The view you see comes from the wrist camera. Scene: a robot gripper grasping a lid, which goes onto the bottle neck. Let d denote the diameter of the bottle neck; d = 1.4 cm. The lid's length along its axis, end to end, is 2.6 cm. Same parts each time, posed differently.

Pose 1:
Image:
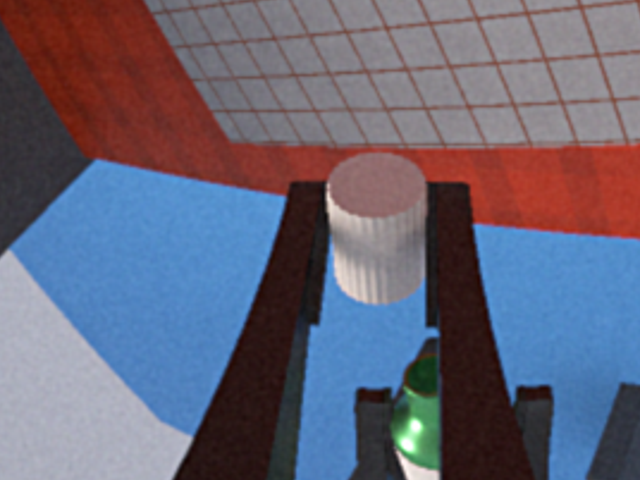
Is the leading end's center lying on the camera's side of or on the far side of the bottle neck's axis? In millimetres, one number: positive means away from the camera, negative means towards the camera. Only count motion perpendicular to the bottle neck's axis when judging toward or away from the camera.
6.6
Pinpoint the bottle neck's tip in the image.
(431, 374)
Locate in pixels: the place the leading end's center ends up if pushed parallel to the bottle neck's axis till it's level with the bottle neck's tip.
(407, 359)

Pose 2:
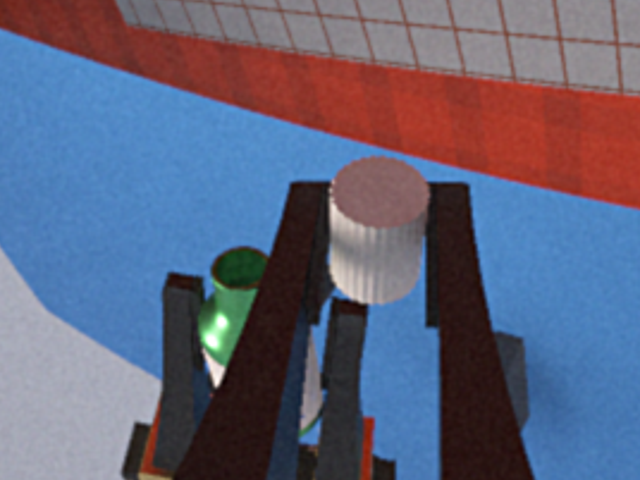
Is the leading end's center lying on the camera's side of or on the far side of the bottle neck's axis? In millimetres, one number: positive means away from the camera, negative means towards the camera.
-6.6
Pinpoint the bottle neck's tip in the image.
(240, 267)
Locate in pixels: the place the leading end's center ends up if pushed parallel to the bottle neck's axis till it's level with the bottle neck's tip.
(375, 273)

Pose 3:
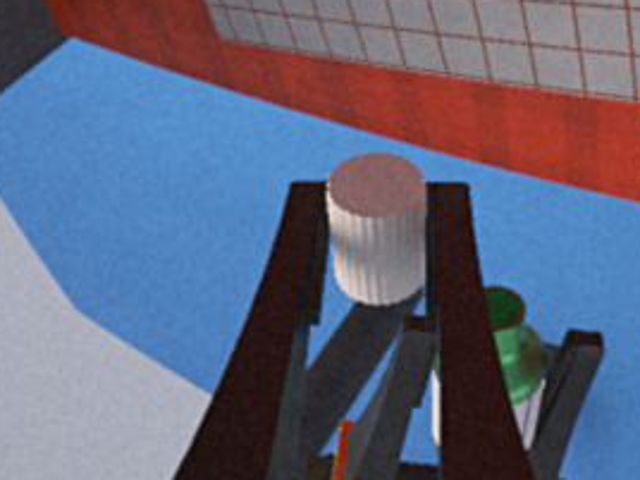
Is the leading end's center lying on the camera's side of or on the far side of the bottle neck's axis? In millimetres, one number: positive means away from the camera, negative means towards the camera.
1.5
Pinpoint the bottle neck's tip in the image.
(495, 308)
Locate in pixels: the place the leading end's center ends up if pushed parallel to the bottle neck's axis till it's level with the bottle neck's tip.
(382, 302)

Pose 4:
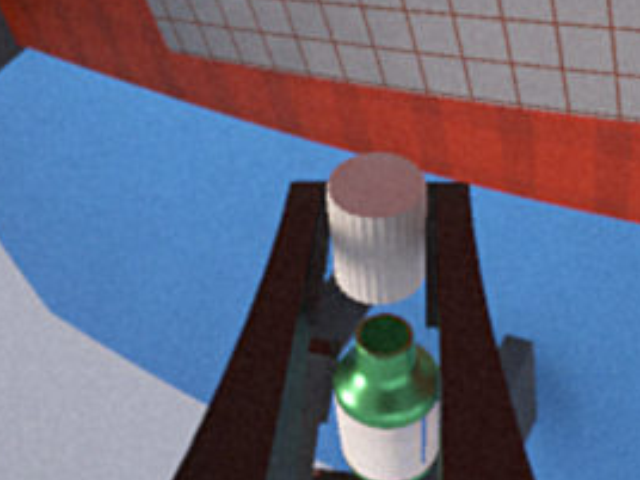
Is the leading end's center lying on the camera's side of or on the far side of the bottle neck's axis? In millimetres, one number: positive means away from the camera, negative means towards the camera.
0.0
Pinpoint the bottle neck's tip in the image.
(384, 334)
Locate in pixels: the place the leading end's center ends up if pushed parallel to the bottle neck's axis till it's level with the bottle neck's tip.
(384, 334)

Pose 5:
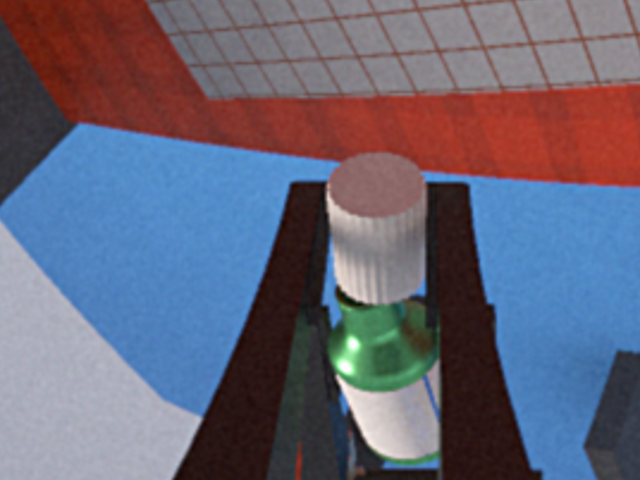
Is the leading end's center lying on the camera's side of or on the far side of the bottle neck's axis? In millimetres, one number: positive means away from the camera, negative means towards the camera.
-3.7
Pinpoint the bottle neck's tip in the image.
(364, 287)
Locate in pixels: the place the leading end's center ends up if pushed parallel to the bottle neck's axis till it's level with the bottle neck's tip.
(387, 292)
